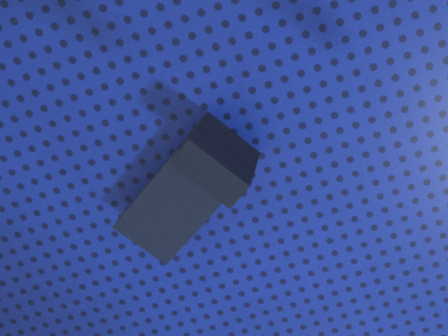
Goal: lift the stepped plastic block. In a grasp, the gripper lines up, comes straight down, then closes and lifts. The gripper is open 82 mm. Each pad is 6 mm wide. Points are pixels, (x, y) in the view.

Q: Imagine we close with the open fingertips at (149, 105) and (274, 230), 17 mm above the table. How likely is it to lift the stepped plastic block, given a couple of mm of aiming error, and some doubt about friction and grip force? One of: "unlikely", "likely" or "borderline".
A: borderline
